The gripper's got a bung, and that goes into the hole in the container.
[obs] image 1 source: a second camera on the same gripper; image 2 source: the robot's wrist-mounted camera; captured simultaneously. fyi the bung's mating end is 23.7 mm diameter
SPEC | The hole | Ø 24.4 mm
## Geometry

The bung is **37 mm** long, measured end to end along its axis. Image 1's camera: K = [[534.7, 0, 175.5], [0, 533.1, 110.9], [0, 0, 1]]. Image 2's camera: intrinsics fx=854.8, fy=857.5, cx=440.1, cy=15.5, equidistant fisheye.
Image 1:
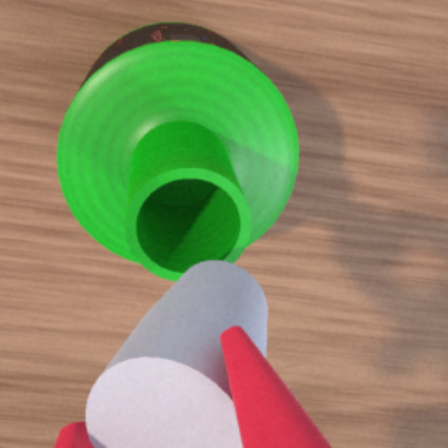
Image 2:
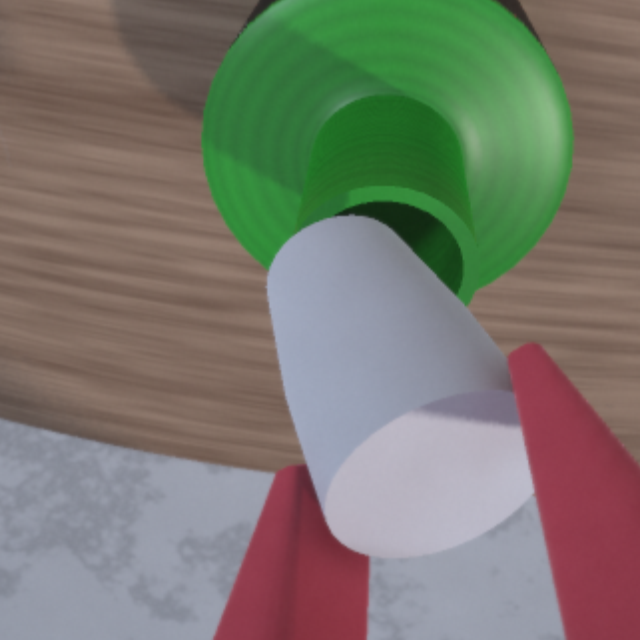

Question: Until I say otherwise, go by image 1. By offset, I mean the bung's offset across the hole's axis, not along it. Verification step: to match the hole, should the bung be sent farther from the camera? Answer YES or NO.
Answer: NO
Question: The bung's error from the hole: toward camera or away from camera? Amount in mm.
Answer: Away from camera, 10.1 mm.
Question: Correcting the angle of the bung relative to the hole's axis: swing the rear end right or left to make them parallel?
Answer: Right
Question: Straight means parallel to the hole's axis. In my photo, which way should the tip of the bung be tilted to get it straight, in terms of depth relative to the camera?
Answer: Toward the camera
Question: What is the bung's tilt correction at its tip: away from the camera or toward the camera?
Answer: The tip needs 8° toward the camera.
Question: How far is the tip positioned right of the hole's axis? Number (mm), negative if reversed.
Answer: 3.9
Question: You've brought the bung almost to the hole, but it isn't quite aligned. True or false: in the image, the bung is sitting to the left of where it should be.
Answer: False
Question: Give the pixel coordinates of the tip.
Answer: [220, 303]
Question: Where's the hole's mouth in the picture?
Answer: [188, 226]
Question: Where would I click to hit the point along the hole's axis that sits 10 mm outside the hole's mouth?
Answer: [191, 248]
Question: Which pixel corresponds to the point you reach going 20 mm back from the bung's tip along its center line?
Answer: [195, 363]
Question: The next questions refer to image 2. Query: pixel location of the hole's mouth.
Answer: [384, 270]
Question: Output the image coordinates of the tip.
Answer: [338, 277]
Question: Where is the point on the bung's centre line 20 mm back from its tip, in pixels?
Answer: [389, 376]
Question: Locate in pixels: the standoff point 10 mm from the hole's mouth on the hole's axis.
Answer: [383, 307]
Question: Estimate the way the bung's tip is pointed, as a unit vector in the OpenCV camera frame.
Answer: [-0.38, -0.32, 0.87]
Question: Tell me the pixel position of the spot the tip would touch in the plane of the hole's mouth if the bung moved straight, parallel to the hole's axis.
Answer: [344, 218]
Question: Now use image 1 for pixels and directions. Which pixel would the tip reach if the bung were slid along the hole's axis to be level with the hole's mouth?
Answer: [211, 261]
